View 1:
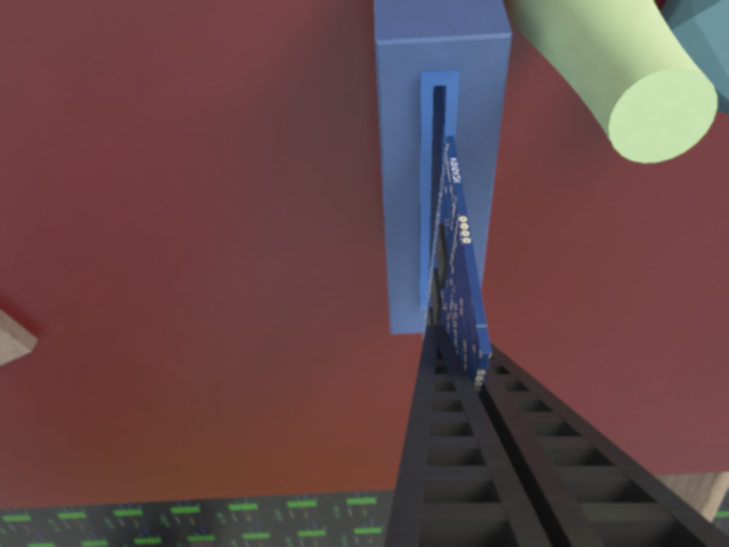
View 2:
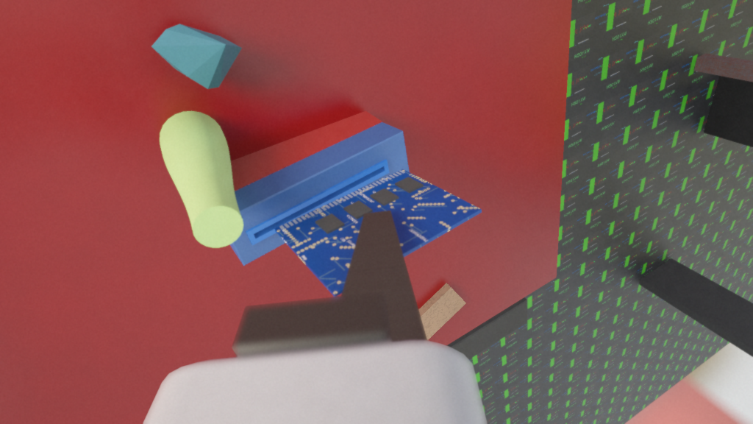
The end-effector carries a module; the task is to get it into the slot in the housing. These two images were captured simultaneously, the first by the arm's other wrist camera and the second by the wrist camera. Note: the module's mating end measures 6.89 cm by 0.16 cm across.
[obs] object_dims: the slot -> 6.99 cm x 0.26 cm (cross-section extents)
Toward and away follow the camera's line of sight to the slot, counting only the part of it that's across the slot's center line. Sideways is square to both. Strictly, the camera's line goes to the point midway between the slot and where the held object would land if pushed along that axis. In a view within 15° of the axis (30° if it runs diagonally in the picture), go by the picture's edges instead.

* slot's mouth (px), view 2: (324, 200)
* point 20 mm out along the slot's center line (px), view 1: (442, 278)
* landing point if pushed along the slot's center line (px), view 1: (433, 235)
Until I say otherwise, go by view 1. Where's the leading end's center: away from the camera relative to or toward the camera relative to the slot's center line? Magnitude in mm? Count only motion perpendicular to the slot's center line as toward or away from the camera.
7.3 mm away
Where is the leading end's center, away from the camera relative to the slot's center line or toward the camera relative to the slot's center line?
away
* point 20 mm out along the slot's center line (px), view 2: (346, 217)
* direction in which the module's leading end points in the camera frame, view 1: [-0.02, -0.76, 0.65]
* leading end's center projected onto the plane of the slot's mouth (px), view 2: (337, 193)
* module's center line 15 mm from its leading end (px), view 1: (441, 300)
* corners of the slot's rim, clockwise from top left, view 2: (254, 233), (383, 166), (384, 171), (256, 238)
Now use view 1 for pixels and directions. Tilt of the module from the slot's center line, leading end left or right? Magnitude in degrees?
1 degree left
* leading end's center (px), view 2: (343, 197)
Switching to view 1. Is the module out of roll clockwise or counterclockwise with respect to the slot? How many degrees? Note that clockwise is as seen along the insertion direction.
3 degrees clockwise
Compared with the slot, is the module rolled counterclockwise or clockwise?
clockwise
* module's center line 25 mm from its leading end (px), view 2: (373, 219)
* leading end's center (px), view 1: (435, 252)
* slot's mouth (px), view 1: (435, 214)
